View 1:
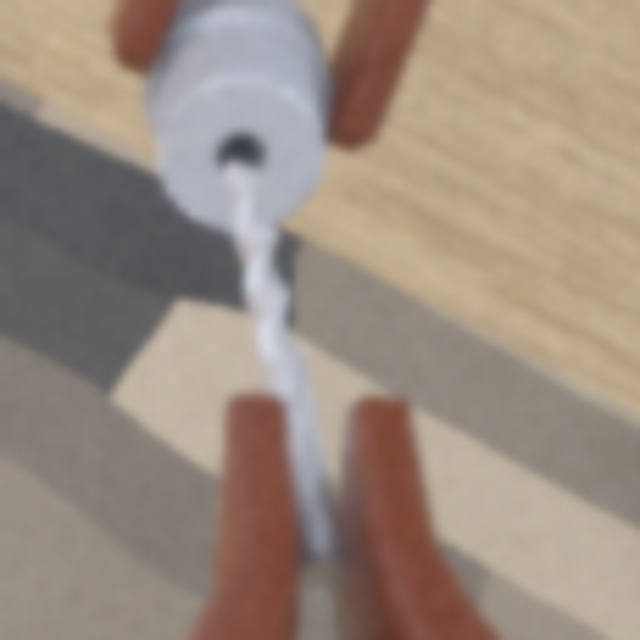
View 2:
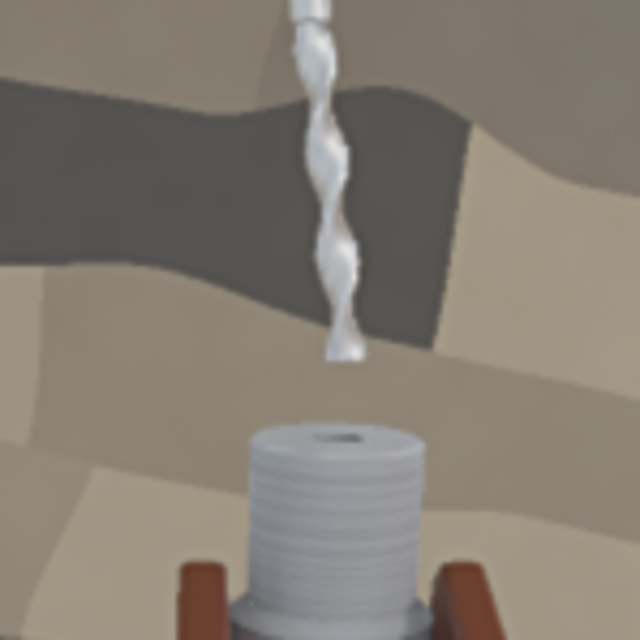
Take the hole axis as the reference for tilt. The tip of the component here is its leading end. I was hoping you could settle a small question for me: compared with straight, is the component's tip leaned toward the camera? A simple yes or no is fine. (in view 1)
Yes
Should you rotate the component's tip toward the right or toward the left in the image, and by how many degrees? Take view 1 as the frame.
Toward the right, 3.8°
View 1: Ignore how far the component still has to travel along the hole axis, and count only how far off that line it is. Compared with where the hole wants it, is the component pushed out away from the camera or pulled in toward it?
Pulled in
